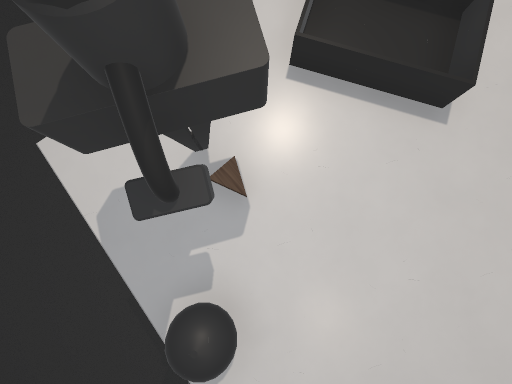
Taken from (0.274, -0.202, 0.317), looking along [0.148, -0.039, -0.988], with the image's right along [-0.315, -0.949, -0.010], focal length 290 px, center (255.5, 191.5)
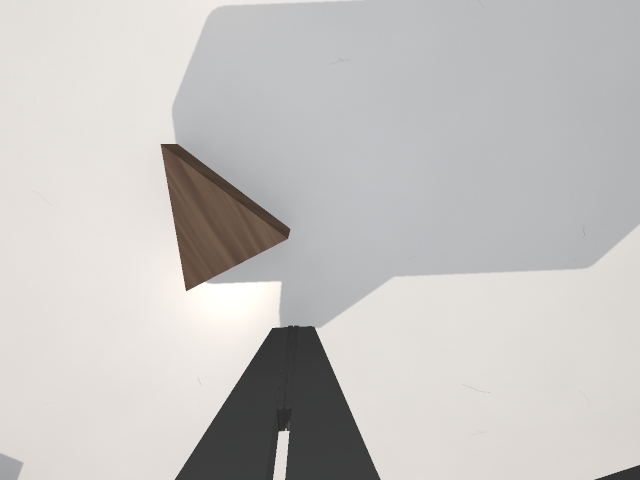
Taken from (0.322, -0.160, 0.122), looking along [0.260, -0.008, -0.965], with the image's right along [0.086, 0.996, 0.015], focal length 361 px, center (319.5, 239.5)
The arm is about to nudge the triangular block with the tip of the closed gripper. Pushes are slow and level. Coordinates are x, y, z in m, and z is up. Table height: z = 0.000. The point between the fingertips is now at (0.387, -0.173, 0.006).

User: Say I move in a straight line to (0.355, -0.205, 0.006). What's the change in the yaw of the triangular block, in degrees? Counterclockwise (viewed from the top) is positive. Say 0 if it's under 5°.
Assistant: -33

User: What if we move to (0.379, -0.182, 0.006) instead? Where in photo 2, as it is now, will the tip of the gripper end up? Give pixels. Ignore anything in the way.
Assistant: (265, 313)
